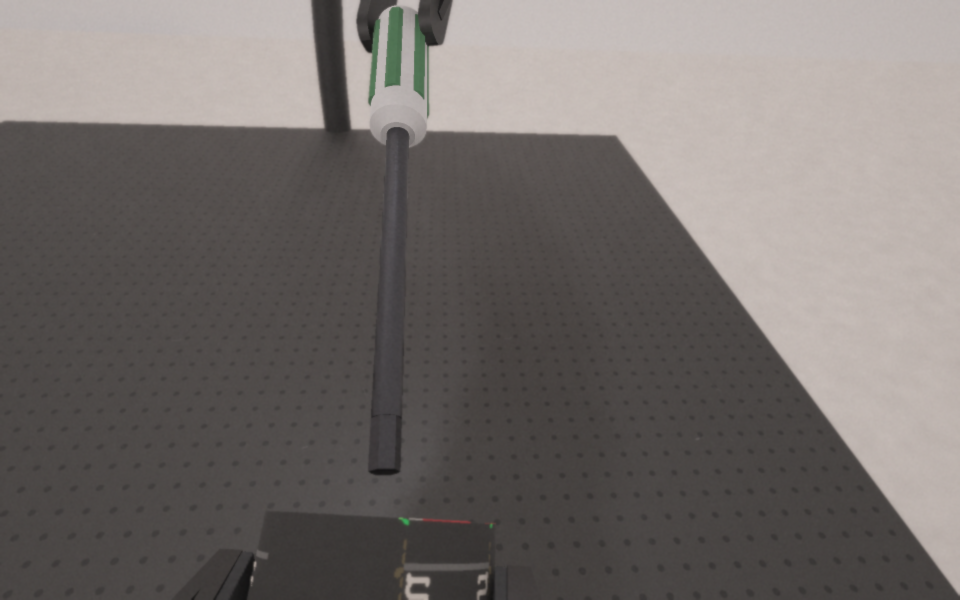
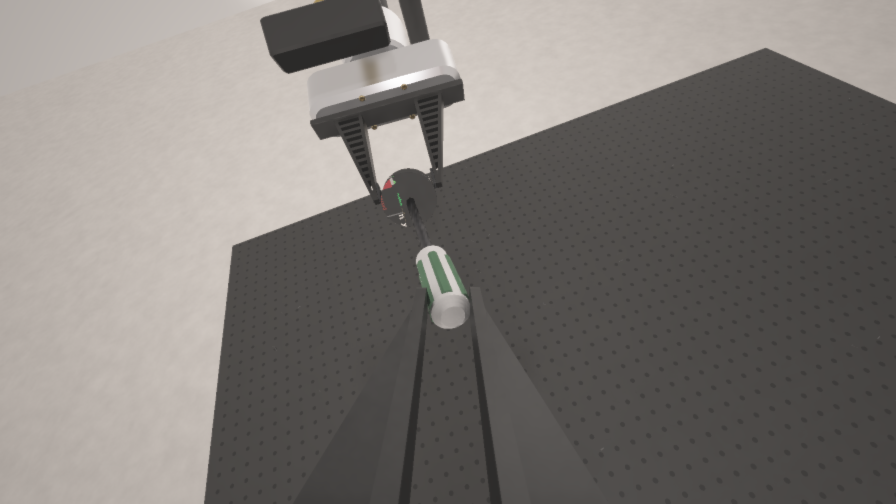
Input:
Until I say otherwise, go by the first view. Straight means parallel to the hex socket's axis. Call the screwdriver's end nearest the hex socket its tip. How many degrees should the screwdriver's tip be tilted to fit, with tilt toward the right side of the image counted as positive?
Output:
-5°

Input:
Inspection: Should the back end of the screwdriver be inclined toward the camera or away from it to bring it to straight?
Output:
The back end should be inclined 6° toward the camera.

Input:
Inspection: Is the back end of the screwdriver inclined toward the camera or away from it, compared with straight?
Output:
The back end is inclined 6° away from the camera.

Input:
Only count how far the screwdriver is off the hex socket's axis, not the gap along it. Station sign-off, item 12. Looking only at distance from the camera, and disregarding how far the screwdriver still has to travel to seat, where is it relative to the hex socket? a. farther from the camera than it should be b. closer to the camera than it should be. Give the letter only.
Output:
b

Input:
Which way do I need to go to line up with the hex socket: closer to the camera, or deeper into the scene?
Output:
Deeper into the scene.
